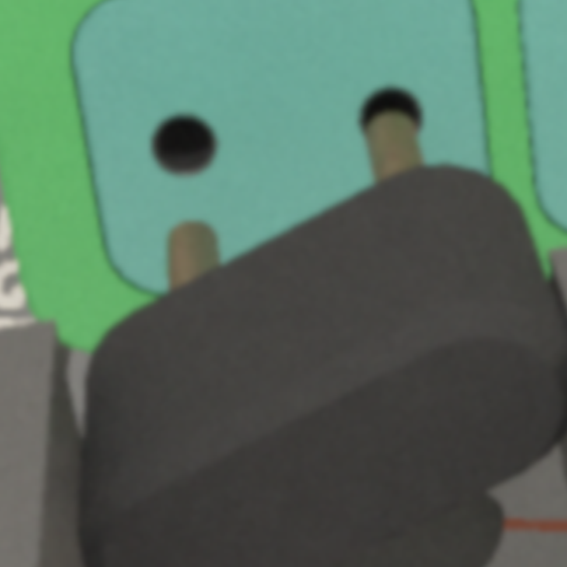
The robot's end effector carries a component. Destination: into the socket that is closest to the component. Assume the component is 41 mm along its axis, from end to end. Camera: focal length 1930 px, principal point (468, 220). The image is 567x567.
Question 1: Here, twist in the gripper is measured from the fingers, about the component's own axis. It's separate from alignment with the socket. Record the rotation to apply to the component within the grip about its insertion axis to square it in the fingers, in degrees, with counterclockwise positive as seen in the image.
-22.7°

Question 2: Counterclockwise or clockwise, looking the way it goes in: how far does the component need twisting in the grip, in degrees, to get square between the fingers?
clockwise, 22.7 degrees

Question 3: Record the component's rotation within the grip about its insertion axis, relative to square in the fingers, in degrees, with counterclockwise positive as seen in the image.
+22.7°

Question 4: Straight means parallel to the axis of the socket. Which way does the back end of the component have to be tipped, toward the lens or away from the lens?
Toward the lens

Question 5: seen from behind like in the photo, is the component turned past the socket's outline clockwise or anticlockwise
anticlockwise

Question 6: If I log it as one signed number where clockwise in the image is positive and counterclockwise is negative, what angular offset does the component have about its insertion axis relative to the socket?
-22.7°

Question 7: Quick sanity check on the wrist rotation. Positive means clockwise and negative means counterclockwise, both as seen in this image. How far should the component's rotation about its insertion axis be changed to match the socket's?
22.7°
